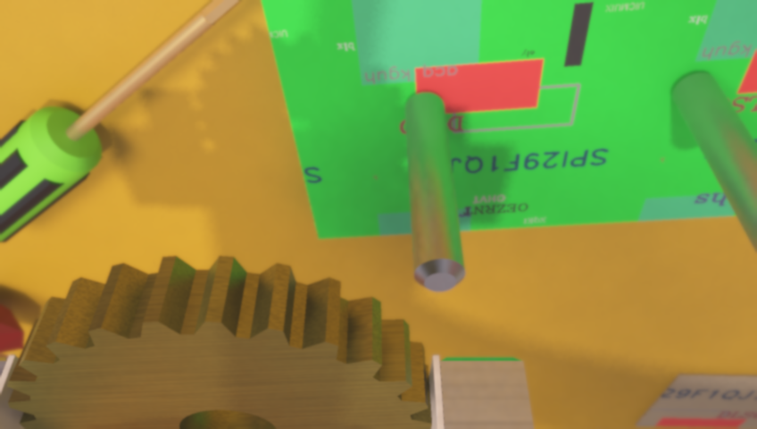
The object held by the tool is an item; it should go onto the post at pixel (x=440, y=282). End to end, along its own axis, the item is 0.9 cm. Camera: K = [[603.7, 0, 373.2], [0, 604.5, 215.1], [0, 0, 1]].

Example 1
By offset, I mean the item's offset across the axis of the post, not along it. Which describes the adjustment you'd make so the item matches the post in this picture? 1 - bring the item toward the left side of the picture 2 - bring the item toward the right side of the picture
2
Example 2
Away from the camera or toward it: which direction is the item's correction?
Away from the camera.
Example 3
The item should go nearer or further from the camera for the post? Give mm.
Further, 14.1 mm.
